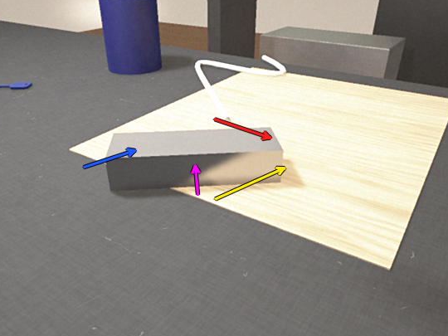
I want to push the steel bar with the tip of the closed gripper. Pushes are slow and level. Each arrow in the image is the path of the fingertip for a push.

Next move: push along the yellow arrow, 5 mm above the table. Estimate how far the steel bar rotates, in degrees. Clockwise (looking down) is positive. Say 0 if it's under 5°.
-13
